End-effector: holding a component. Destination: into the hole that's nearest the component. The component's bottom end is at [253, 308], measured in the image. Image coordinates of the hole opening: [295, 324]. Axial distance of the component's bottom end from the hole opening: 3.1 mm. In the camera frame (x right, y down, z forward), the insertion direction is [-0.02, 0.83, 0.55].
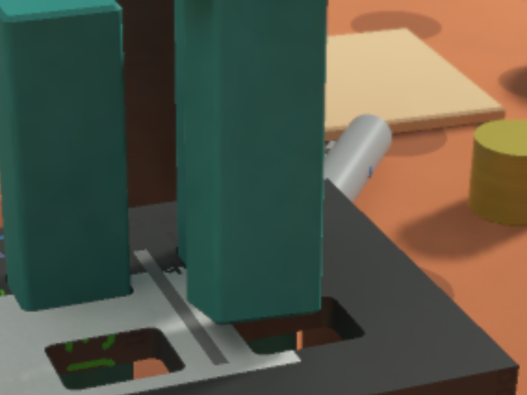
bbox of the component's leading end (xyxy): [190, 292, 317, 325]
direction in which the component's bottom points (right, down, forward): [-0.01, 0.92, 0.38]
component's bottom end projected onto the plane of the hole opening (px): [252, 330]
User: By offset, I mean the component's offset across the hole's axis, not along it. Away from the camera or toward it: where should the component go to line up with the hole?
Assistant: Away from it
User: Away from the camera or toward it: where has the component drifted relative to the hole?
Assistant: Toward it
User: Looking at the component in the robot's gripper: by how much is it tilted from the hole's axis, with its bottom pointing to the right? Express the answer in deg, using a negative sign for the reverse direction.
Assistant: 1
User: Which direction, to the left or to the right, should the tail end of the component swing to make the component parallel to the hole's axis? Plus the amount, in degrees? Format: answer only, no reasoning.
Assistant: 1° right
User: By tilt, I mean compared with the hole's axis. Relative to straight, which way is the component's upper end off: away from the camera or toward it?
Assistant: Its upper end is off away from the camera.
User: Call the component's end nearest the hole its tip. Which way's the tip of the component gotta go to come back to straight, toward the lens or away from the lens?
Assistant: Away
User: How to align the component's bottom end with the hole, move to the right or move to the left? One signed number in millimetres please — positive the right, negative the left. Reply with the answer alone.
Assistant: 5
